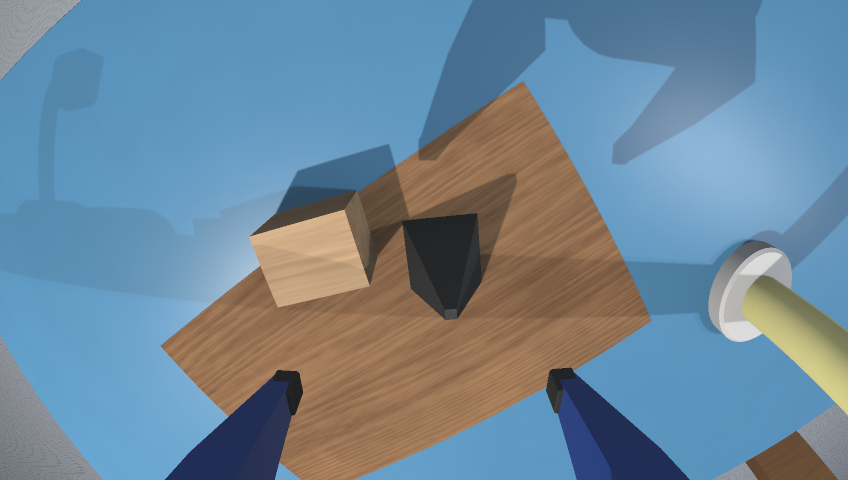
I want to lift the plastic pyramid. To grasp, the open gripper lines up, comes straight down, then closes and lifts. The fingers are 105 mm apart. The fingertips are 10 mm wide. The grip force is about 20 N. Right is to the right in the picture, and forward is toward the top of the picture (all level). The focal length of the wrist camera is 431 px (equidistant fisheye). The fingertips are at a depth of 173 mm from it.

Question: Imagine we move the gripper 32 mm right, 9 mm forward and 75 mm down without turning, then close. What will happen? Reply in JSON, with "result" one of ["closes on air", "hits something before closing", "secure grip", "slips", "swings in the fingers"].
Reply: {"result": "secure grip"}

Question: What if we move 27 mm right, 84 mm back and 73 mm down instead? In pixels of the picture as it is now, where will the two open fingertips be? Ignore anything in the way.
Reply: [384, 415] and [540, 410]

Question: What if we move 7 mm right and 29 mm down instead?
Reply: [329, 347] and [547, 344]

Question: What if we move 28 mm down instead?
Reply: [315, 348] and [533, 346]

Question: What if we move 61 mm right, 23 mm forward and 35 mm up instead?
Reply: [450, 397] and [721, 369]
